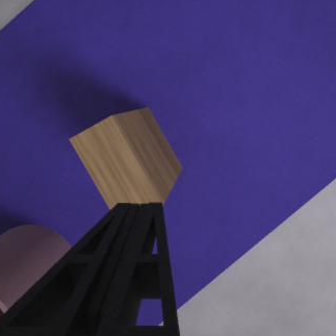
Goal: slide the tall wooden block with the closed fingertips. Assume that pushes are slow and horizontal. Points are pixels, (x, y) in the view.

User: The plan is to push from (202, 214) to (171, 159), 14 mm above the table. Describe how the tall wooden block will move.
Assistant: It slides, and turns counterclockwise by about 10° (seen from above).
